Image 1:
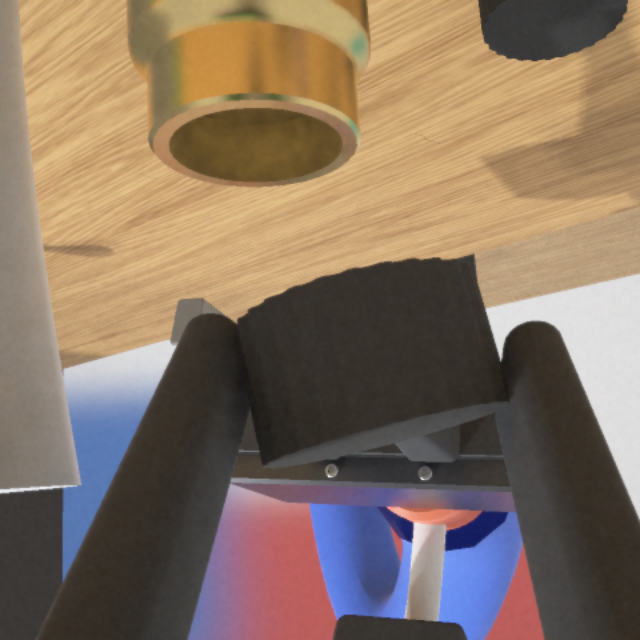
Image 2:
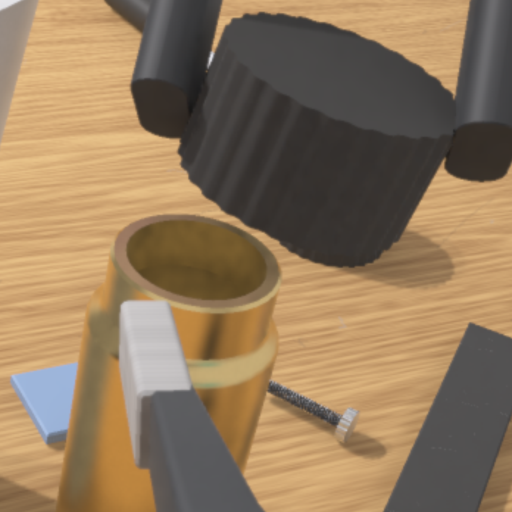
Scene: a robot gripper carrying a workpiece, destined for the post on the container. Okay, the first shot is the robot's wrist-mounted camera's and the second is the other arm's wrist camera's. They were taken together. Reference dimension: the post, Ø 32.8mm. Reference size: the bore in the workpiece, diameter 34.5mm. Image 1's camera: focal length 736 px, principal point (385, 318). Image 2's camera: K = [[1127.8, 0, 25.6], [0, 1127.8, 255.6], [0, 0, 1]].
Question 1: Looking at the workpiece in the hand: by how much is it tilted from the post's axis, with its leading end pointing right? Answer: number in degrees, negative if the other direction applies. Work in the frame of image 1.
-9.4
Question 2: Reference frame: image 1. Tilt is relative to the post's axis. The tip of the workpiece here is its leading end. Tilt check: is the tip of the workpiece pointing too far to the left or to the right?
left
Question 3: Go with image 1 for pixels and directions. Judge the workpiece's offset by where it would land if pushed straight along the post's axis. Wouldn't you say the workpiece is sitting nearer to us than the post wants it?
No
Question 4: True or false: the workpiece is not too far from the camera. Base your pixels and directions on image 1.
False
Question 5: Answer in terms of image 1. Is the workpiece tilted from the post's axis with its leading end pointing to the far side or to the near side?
far side
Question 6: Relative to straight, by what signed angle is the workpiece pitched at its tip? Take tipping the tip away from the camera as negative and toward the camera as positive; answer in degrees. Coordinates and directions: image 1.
-2.9°
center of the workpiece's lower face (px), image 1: (355, 305)
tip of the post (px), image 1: (257, 149)
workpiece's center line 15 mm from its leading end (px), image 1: (378, 394)
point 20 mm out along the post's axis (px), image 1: (263, 271)
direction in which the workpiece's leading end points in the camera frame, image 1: [-0.25, -0.94, 0.23]
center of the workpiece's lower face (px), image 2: (289, 184)
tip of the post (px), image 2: (196, 258)
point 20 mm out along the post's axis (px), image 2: (215, 166)
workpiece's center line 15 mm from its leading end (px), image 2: (325, 108)
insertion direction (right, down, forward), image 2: [-0.09, 0.82, 0.56]
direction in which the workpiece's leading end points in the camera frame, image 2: [-0.26, 0.79, 0.56]
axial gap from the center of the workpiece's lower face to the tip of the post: 24.5 mm
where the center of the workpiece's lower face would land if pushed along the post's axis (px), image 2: (259, 300)
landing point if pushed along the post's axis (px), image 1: (344, 164)
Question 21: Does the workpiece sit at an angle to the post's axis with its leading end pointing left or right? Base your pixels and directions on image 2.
left
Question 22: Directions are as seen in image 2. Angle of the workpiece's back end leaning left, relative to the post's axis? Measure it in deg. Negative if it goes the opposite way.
-9.7
